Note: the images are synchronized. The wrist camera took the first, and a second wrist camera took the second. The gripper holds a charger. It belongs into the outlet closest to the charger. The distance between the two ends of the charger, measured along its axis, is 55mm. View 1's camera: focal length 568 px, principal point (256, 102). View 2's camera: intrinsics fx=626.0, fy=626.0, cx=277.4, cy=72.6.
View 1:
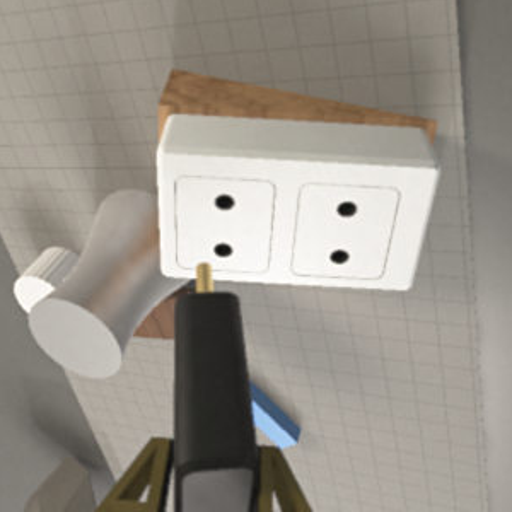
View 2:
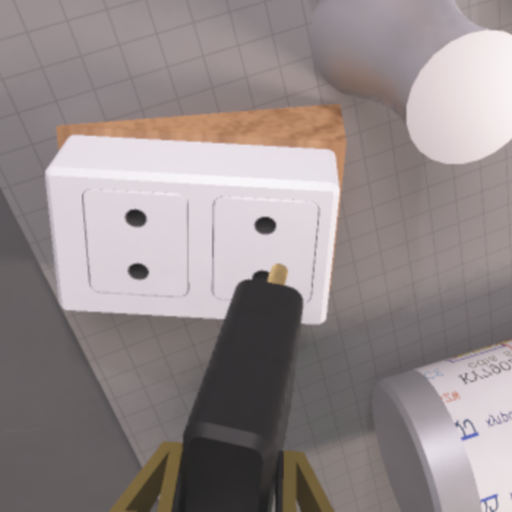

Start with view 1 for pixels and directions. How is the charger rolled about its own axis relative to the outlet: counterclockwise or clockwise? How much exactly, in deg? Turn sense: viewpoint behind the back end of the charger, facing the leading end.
2° clockwise
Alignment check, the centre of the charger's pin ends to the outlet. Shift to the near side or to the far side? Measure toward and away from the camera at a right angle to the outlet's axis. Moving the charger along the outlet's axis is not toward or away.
Near side
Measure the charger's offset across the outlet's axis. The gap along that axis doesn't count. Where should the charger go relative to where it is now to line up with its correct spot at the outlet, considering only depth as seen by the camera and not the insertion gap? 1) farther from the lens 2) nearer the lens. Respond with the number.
2
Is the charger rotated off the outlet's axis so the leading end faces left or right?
Left
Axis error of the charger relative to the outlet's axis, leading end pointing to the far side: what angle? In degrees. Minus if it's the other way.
-2
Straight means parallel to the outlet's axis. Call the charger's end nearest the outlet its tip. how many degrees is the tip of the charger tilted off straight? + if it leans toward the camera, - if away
+2°
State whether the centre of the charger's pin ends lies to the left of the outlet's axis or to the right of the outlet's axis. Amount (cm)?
0.4 cm left
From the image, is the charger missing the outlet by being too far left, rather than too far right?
Yes
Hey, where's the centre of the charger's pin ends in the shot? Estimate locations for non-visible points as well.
(202, 290)
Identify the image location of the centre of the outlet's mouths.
(223, 227)
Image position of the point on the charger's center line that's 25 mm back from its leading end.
(207, 374)
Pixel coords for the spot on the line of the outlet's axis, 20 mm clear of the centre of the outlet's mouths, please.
(218, 275)
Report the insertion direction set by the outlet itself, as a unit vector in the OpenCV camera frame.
[0.03, -0.48, 0.88]
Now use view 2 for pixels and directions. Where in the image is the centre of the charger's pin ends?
(276, 300)
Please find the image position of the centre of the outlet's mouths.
(263, 252)
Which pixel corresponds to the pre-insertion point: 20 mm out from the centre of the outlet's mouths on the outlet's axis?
(260, 303)
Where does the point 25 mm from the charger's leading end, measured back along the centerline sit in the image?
(256, 377)
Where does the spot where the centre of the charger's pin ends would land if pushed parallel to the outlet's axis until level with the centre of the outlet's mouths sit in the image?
(278, 243)
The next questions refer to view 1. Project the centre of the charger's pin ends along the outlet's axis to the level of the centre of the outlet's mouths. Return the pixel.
(210, 235)
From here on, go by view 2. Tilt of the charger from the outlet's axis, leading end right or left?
Right
